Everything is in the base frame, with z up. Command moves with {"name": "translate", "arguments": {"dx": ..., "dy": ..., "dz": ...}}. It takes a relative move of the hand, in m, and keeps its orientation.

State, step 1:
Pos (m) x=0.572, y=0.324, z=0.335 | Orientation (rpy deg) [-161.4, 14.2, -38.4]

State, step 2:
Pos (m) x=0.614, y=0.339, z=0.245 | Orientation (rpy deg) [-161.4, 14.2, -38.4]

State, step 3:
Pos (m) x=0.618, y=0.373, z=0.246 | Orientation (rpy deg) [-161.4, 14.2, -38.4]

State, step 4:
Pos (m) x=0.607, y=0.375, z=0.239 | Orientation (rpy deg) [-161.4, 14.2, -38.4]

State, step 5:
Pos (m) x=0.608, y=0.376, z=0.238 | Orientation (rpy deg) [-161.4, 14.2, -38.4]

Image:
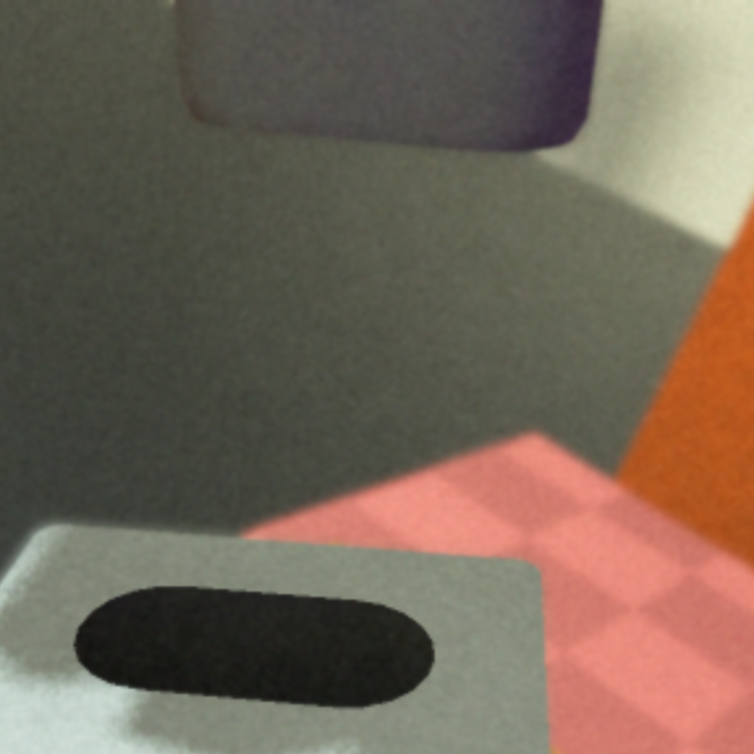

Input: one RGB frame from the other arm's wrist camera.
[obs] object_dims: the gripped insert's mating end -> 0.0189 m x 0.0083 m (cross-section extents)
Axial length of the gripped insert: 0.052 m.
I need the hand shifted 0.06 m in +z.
{"name": "translate", "arguments": {"dx": 0.000, "dy": 0.000, "dz": 0.060}}

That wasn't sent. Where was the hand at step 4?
x=0.607, y=0.375, z=0.239

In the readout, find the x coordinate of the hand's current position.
0.608 m
